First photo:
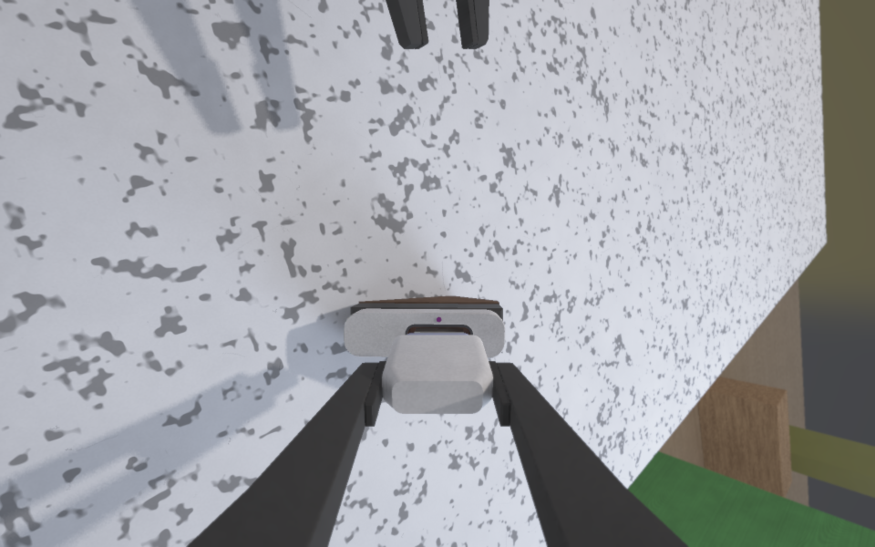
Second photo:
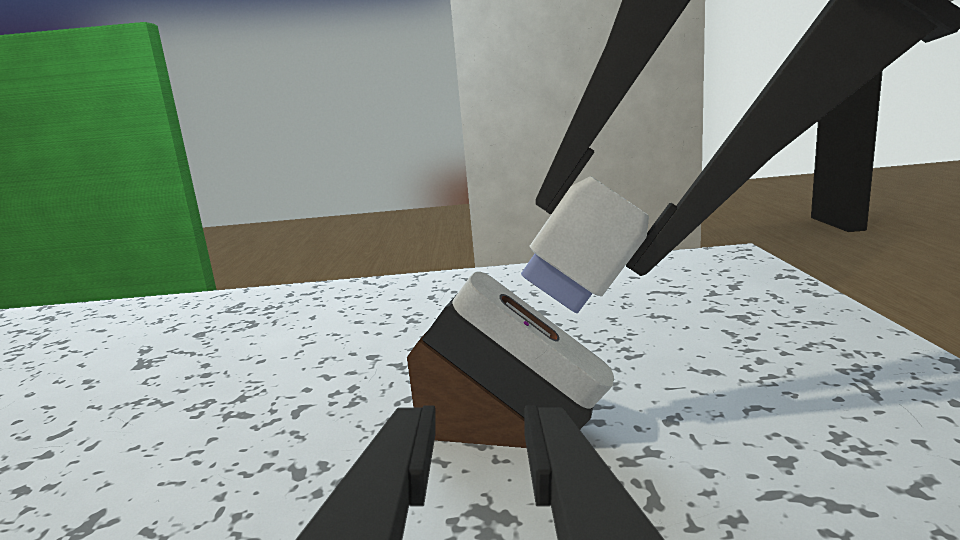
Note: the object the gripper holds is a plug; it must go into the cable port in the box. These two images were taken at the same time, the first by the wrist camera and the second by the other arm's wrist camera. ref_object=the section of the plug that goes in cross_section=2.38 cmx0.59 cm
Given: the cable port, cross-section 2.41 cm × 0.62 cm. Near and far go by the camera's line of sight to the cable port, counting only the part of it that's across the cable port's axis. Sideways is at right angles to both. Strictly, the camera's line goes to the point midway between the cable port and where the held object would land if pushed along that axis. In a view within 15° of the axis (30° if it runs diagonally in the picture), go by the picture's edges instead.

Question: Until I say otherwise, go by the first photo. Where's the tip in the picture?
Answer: [437, 340]
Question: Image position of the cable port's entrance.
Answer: [438, 334]
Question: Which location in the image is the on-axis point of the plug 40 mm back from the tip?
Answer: [437, 397]
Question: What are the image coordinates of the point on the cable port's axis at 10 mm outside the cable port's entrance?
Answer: [437, 340]
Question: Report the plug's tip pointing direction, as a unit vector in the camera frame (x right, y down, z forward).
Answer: [0.00, -0.19, 0.98]
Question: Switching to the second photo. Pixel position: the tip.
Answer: [549, 293]
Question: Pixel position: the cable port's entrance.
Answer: [529, 317]
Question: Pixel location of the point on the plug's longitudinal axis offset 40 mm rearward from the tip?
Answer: [619, 196]
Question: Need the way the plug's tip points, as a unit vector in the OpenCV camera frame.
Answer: [-0.54, 0.80, 0.25]
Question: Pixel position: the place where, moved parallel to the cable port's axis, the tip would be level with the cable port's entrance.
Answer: [529, 317]
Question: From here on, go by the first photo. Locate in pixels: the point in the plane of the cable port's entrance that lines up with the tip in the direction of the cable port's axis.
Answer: [438, 334]
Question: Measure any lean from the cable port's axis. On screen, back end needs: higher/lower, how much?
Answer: Higher, 9°
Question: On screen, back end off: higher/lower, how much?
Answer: Lower, 9°
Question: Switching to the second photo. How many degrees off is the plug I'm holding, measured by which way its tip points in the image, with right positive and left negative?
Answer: 3°
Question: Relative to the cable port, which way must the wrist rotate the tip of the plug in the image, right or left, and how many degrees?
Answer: Left, 3 degrees
